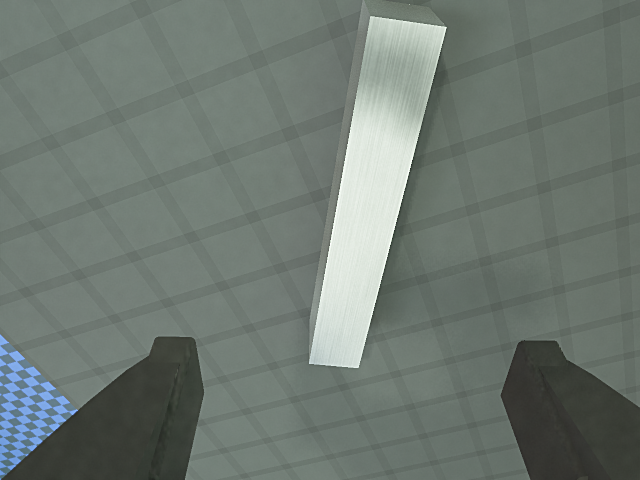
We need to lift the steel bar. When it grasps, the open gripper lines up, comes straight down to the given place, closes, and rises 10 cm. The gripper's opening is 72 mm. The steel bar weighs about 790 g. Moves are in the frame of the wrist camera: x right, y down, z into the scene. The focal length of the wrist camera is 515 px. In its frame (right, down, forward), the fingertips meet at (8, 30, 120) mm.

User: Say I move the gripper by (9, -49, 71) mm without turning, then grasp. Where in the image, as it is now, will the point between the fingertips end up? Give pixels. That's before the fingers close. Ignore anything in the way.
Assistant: (367, 188)

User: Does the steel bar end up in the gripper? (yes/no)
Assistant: yes
